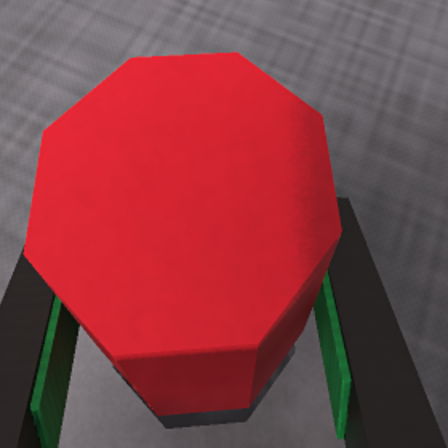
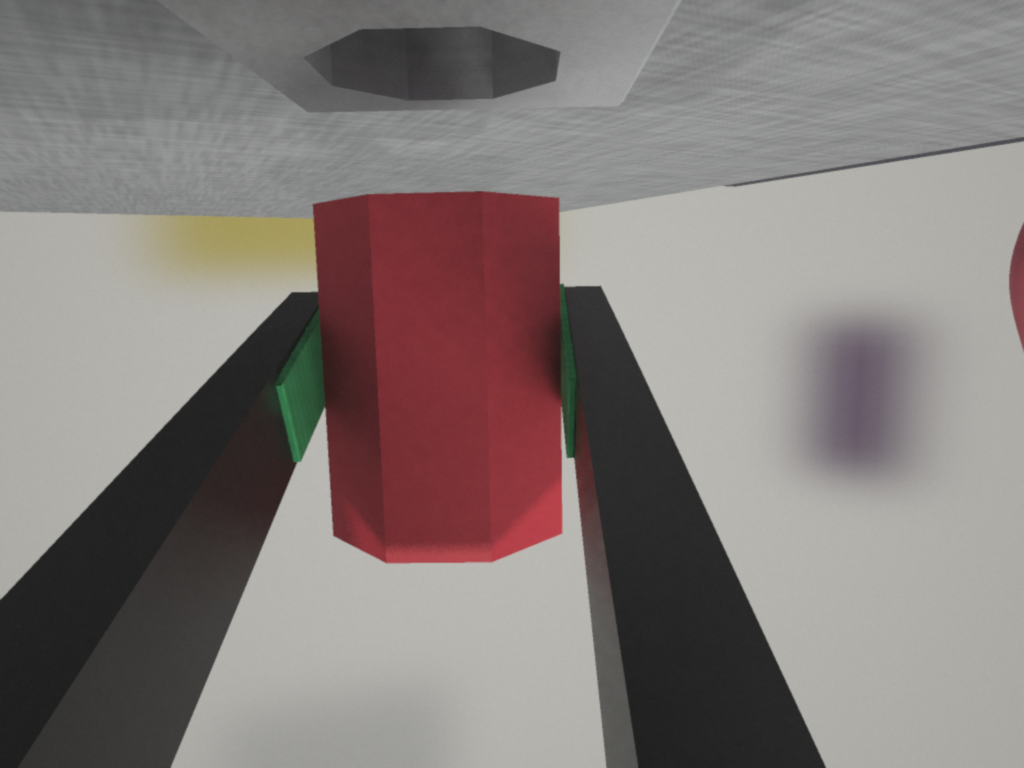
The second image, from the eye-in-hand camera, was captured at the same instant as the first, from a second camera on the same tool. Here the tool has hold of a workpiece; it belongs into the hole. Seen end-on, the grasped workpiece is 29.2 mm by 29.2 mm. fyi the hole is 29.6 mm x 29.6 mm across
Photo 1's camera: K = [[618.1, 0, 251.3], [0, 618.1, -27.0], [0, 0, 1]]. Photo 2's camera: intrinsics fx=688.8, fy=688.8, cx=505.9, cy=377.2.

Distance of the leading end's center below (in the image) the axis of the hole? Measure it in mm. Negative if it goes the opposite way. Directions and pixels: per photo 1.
0
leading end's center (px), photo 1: (201, 292)
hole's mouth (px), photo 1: (204, 317)
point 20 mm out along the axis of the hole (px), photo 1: (200, 284)
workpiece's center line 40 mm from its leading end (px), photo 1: (185, 184)
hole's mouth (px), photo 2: (437, 70)
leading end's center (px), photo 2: (441, 205)
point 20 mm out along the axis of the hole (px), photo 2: (442, 235)
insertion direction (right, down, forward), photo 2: [-0.01, -0.99, -0.15]
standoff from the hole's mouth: 16 mm
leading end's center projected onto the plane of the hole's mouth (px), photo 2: (437, 69)
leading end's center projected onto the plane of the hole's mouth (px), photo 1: (204, 318)
